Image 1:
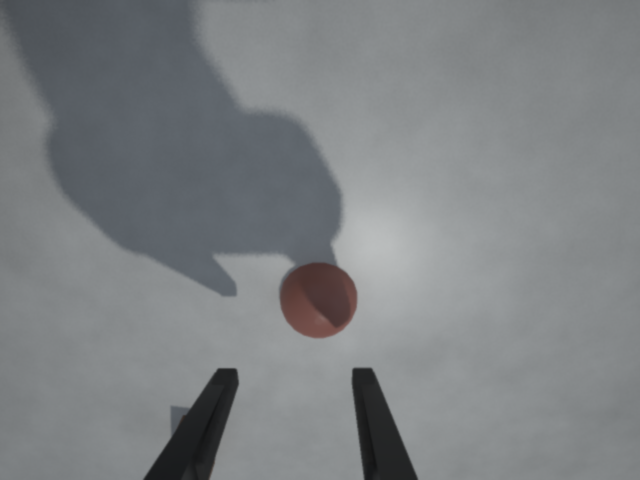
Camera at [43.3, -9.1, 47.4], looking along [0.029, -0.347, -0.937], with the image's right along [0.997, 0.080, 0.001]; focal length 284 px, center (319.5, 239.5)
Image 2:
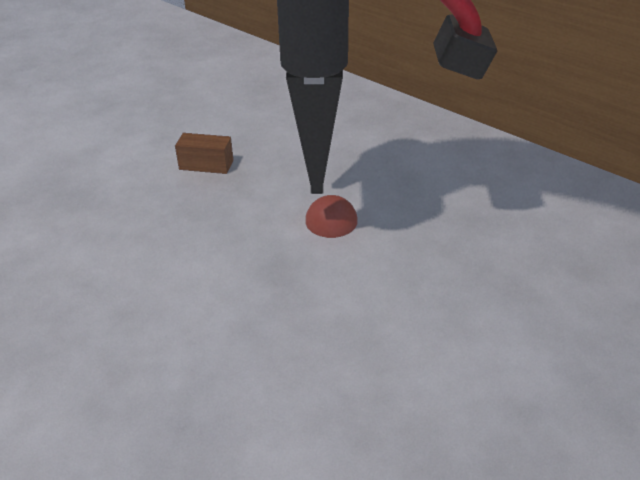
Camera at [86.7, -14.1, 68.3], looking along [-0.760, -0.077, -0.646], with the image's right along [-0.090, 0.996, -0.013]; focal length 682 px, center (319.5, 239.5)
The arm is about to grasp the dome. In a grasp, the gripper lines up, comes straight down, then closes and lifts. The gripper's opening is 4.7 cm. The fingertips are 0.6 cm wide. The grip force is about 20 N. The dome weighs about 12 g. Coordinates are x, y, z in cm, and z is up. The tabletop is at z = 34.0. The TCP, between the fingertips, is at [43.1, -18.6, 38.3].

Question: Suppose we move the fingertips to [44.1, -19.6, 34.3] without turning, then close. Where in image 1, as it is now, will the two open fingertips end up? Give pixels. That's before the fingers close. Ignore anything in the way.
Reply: [277, 334] and [361, 334]

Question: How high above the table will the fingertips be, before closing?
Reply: 0.3 cm

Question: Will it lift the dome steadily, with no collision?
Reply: No.

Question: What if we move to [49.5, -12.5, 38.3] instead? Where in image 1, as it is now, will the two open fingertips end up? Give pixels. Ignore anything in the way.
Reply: [421, 251] and [556, 251]

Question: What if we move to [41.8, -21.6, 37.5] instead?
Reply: [217, 409] and [315, 409]
